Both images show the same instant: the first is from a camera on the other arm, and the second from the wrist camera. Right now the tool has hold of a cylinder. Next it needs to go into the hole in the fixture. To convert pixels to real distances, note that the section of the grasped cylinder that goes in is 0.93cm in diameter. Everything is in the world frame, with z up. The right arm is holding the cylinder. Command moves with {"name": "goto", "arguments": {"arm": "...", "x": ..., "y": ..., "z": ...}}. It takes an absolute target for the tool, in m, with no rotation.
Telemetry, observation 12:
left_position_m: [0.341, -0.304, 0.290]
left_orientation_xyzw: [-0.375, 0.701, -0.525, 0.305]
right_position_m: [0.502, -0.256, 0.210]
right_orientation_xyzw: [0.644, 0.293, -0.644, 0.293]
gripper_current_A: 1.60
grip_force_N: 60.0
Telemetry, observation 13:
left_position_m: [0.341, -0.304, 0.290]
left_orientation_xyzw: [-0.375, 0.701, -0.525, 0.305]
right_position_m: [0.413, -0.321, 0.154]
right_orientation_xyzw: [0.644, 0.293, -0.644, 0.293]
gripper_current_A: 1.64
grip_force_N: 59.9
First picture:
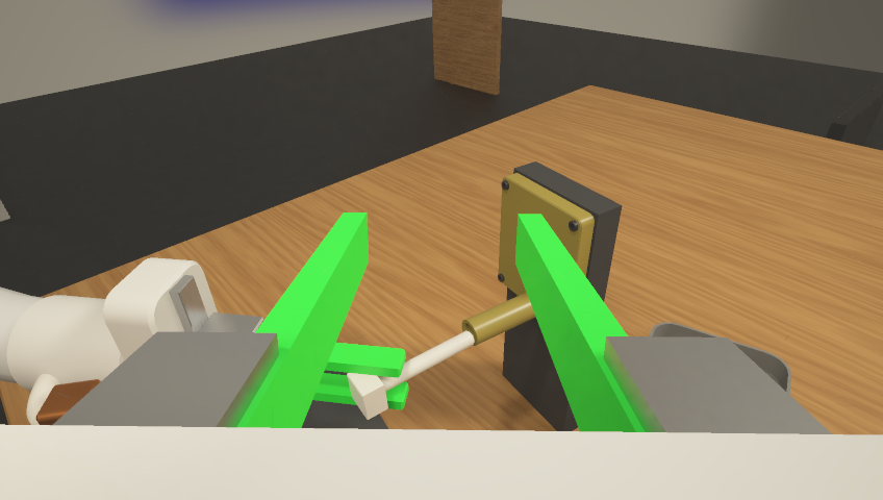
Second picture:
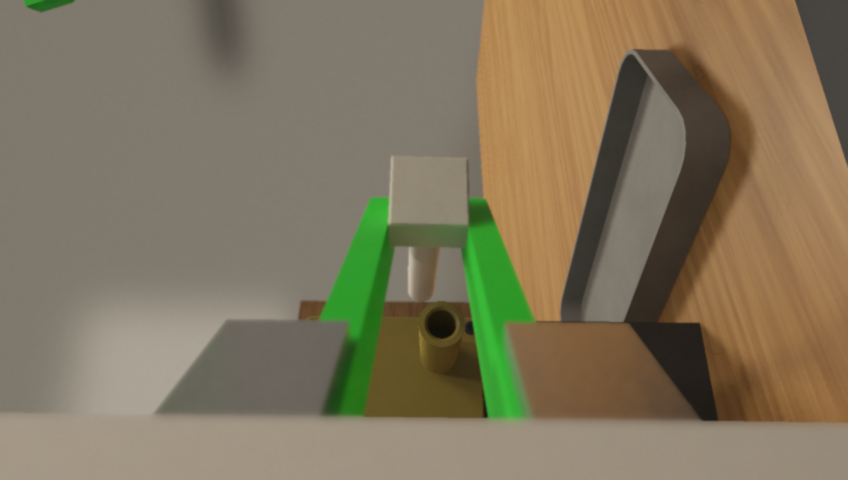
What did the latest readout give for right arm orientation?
[0.644, 0.293, -0.644, 0.293]
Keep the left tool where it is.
{"name": "goto", "arguments": {"arm": "left", "x": 0.341, "y": -0.304, "z": 0.290}}
